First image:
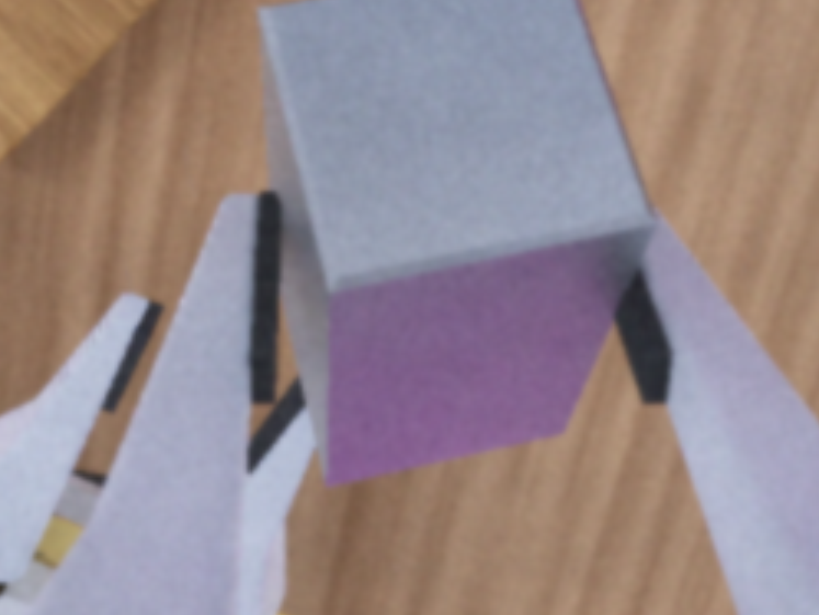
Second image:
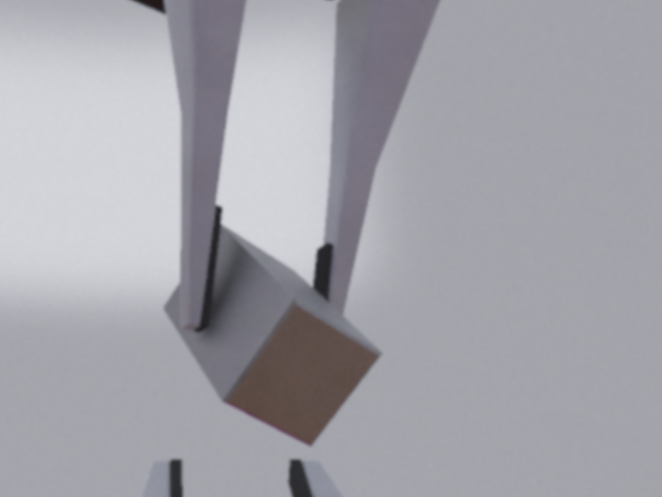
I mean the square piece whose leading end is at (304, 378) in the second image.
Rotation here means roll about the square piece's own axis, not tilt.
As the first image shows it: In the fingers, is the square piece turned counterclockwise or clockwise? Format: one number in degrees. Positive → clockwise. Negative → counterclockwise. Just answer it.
-13
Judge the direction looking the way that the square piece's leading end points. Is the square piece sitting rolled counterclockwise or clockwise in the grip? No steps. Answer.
counterclockwise
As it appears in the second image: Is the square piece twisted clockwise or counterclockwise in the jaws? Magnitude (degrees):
clockwise, 13°
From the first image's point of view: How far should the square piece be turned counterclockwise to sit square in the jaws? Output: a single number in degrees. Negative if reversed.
-13
